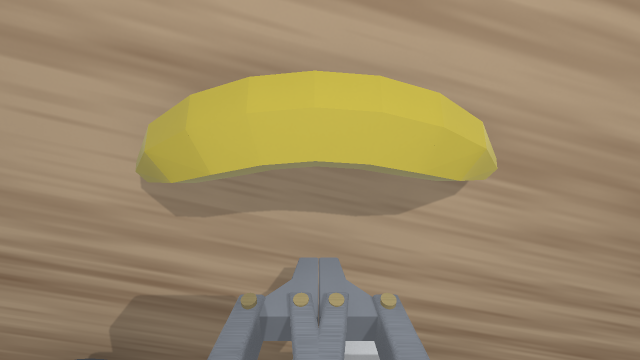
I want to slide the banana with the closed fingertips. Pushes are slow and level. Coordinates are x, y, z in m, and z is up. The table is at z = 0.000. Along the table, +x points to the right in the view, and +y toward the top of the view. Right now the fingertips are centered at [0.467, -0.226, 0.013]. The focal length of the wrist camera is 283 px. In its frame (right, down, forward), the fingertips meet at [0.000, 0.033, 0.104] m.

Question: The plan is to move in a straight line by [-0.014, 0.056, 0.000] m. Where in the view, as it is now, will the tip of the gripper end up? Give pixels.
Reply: [269, 118]

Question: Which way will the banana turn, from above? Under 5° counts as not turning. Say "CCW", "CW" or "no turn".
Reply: CW
